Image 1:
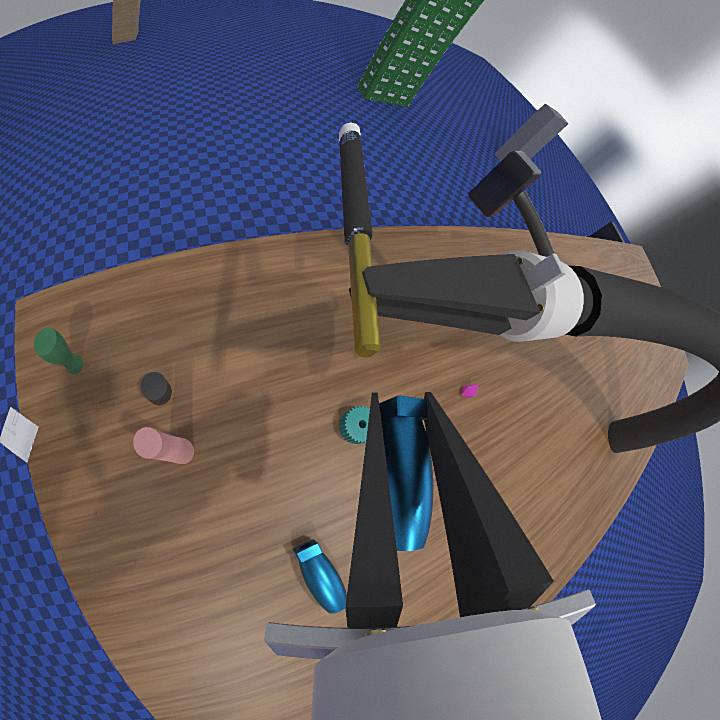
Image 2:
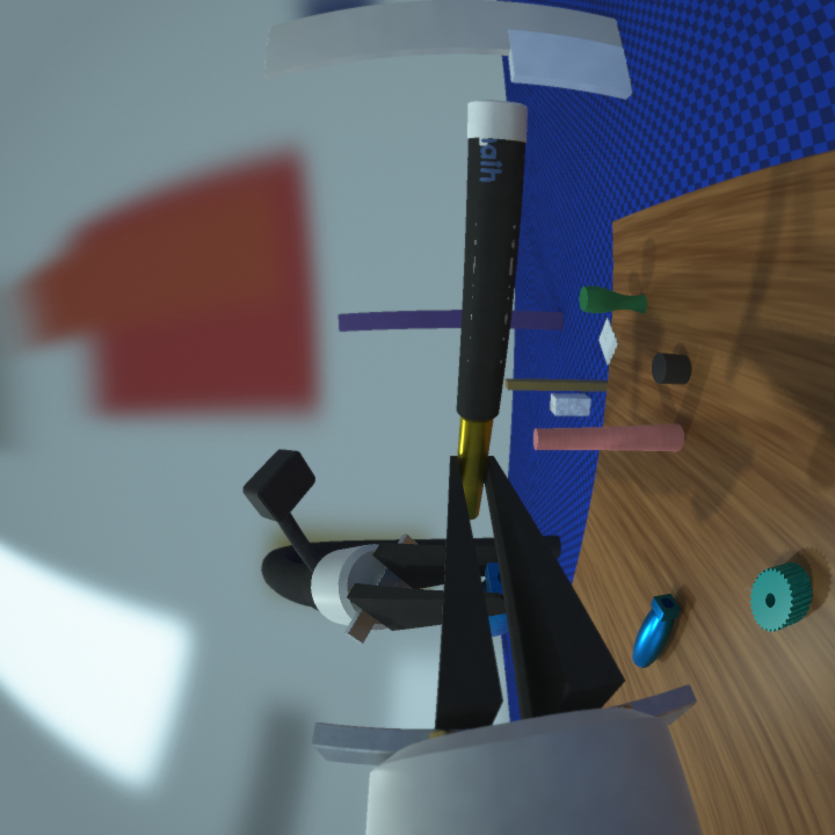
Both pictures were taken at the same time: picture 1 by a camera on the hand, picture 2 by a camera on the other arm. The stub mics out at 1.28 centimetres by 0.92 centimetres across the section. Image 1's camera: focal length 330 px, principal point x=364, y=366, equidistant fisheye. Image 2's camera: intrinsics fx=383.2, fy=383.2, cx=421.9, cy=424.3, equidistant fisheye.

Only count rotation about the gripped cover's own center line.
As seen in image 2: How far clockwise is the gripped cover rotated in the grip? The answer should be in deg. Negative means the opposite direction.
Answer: -27.5
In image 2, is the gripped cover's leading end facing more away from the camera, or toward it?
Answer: Toward
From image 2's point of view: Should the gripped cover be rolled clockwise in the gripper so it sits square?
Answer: Yes
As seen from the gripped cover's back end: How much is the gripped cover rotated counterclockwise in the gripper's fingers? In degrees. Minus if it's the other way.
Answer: -27.5
